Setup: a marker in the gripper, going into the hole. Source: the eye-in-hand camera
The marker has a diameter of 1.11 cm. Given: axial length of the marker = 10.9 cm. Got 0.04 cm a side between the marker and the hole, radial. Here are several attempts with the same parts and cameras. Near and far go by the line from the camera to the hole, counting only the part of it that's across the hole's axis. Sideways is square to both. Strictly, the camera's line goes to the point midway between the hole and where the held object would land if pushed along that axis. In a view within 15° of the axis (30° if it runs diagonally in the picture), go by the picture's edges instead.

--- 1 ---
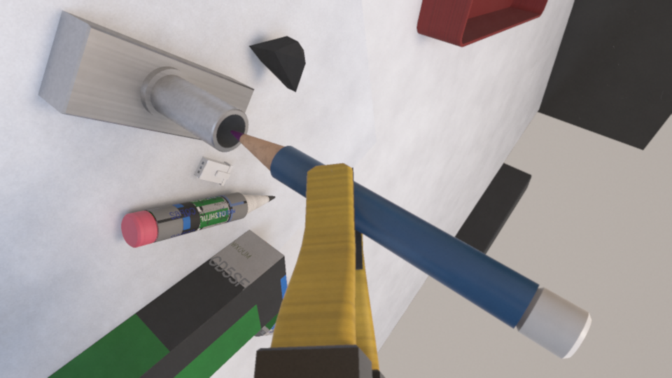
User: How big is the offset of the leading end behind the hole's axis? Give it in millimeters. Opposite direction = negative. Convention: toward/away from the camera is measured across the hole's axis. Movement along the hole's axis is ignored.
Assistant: 0
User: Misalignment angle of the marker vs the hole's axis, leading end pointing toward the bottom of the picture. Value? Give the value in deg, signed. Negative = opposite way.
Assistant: 0
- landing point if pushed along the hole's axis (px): (231, 131)
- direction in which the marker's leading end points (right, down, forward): [-0.77, -0.45, 0.46]
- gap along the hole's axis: 0 mm

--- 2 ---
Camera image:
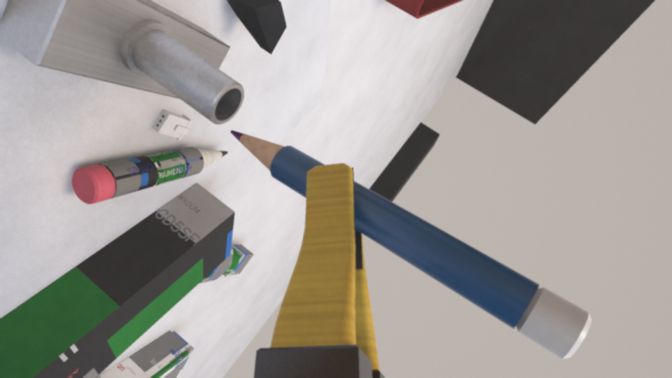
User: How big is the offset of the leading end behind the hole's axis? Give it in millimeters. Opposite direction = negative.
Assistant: 4
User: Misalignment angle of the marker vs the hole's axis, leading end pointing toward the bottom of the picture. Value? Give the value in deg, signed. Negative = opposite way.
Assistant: 4
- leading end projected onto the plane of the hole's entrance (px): (222, 124)
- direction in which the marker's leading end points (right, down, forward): [-0.77, -0.45, 0.46]
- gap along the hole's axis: 4 mm

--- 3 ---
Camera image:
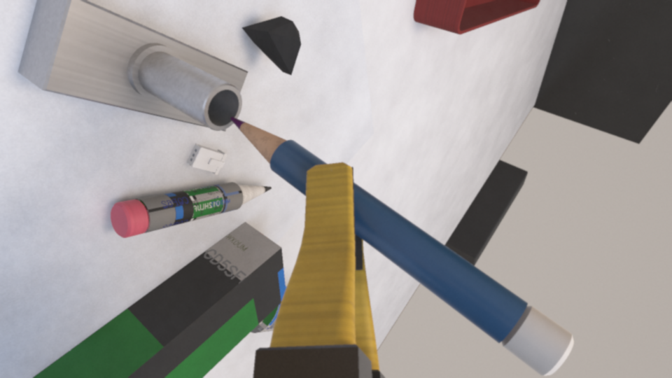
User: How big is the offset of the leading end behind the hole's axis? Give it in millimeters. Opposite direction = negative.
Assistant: 5
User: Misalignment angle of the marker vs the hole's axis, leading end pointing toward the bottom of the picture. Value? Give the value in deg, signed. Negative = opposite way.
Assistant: -6
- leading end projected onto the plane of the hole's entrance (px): (231, 118)
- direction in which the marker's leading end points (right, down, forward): [-0.75, -0.54, 0.40]
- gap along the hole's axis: 0 mm

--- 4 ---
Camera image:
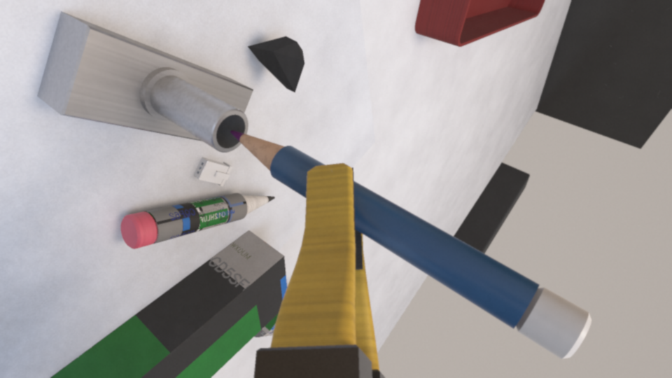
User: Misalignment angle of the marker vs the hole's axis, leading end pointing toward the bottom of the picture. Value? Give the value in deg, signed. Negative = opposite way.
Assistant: 0
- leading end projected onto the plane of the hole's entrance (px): (231, 131)
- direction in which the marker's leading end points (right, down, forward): [-0.77, -0.45, 0.46]
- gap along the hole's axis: 0 mm

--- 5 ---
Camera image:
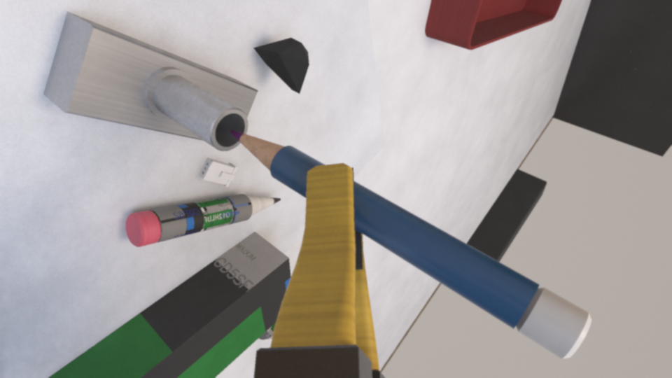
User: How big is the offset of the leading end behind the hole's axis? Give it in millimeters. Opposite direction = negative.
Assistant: 0
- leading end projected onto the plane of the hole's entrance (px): (230, 130)
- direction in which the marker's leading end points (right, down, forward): [-0.77, -0.45, 0.46]
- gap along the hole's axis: 1 mm

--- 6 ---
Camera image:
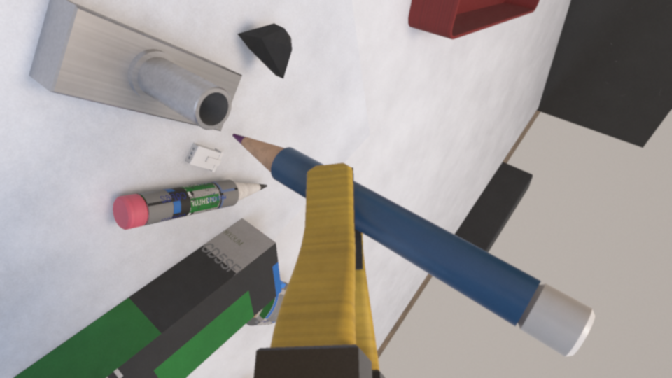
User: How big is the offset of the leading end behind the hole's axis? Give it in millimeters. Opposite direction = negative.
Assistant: 2
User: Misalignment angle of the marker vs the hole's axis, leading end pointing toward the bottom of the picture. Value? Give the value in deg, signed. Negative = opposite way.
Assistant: 1
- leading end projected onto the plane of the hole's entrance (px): (212, 122)
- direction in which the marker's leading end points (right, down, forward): [-0.76, -0.43, 0.49]
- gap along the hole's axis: 11 mm

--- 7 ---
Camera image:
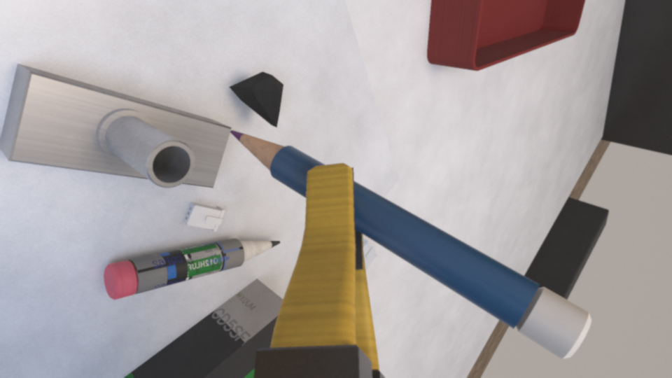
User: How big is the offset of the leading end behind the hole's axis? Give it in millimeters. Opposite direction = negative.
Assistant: 11
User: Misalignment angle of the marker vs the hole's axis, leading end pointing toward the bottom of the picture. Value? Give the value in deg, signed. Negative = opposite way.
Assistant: -4
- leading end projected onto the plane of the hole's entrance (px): (227, 129)
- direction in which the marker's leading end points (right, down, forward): [-0.77, -0.45, 0.46]
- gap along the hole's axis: 2 mm

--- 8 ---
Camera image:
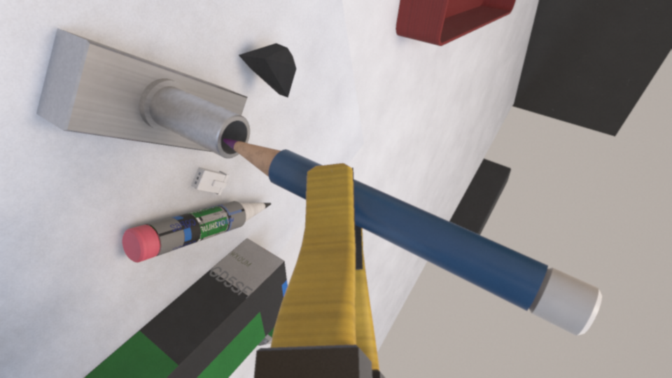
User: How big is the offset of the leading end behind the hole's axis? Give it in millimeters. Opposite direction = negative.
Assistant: -4
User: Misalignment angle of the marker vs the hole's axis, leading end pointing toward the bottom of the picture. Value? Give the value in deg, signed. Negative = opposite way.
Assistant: 0
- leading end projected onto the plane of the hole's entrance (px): (224, 139)
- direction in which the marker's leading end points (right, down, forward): [-0.82, -0.38, 0.42]
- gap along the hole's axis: 0 mm
